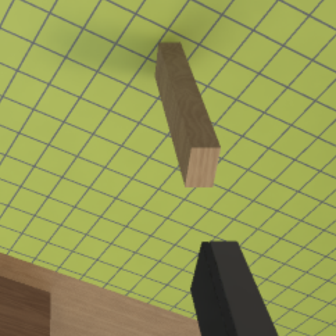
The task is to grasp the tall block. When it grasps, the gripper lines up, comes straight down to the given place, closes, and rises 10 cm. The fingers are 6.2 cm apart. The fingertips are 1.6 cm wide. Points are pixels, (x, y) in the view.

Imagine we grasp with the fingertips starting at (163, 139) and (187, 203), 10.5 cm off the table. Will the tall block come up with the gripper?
No.
